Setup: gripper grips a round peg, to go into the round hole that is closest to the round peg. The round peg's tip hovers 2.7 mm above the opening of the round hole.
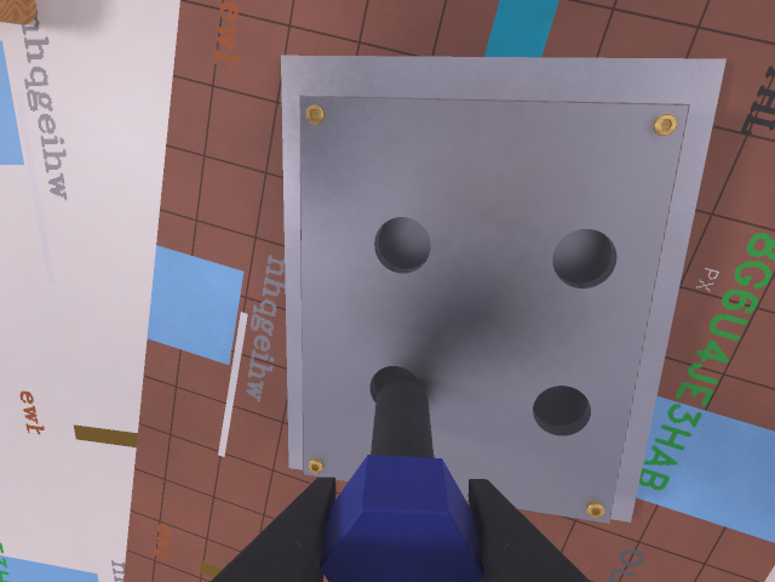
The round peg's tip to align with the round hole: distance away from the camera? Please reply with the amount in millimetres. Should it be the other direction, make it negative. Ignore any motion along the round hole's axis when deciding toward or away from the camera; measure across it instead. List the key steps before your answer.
Leading end at [402, 401], round hole at [395, 390]
Gap along the axis ≈ 2.7 mm
Pushed straight in, it lands at [403, 397]
Its miss has a component of 3.6 px farther from the camera
Scale that way ≈ 2.6 px/mm
Offset = 3.6 / 2.6 = 1.4 mm
Final answer: -1.4
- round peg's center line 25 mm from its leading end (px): [402, 442]
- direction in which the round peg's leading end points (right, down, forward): [0.02, -0.27, 0.96]
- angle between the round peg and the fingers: 0 degrees
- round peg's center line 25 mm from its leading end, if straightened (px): [387, 441]
